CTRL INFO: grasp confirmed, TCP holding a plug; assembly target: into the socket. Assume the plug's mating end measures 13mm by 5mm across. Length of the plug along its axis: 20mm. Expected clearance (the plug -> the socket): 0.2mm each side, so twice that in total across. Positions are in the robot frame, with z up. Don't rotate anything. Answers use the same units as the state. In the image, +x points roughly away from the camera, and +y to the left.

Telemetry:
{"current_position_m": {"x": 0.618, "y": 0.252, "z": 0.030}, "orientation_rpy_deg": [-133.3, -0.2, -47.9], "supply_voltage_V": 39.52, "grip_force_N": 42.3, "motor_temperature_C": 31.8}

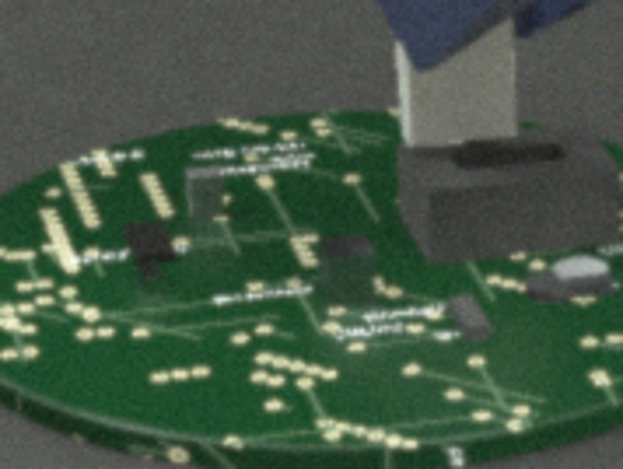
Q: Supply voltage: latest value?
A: 39.52 V
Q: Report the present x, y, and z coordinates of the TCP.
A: {"x": 0.618, "y": 0.252, "z": 0.030}
